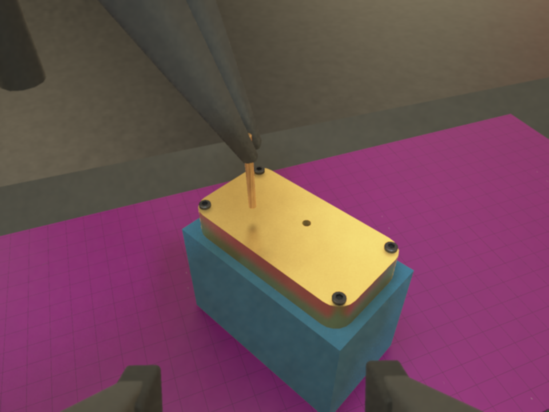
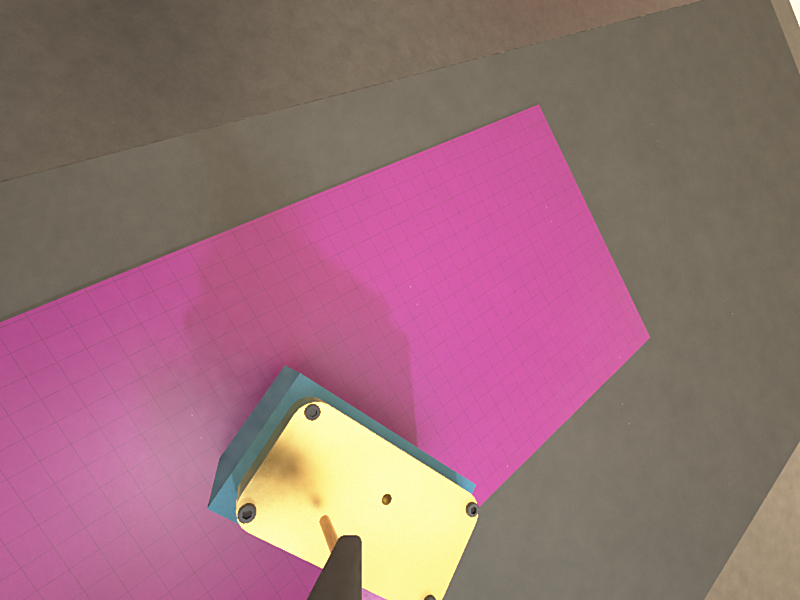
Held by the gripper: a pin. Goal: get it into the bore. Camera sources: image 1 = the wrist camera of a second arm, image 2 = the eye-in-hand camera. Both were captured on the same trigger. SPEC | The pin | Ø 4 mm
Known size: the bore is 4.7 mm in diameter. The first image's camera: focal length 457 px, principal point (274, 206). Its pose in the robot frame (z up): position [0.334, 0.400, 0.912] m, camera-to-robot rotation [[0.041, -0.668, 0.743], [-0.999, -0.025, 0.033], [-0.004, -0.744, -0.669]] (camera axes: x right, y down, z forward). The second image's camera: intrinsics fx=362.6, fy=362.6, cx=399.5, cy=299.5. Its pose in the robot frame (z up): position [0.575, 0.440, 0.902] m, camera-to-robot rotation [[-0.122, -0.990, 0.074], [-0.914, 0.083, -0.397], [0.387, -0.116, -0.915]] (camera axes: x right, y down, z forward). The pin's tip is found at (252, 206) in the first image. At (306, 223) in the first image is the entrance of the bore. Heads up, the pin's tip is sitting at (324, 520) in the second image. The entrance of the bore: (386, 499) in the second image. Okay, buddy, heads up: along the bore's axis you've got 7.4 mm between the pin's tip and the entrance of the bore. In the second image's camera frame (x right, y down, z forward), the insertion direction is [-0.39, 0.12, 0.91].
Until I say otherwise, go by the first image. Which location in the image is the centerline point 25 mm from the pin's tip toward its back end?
(249, 166)
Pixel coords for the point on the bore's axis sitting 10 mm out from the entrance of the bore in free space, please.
(307, 208)
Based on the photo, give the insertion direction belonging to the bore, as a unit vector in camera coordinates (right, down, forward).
[0.00, 0.74, 0.67]
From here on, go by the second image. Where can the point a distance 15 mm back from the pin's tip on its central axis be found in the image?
(331, 538)
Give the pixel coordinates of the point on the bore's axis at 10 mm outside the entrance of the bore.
(395, 509)
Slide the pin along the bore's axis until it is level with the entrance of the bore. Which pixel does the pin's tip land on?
(320, 512)
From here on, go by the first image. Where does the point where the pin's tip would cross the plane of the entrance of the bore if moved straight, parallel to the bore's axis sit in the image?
(253, 217)
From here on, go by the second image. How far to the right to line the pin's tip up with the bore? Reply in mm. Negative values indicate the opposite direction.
28
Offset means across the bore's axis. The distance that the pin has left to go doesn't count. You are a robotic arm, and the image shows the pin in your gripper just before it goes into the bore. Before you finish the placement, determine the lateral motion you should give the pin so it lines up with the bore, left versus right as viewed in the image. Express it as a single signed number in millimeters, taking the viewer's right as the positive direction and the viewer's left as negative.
+28 mm
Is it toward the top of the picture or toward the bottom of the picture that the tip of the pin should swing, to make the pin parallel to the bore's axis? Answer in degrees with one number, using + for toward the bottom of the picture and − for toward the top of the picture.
-2
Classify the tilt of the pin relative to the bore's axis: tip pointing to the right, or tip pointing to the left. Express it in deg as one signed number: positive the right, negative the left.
2
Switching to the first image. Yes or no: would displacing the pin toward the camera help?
Yes
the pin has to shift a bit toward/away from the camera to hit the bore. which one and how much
toward, 4 mm
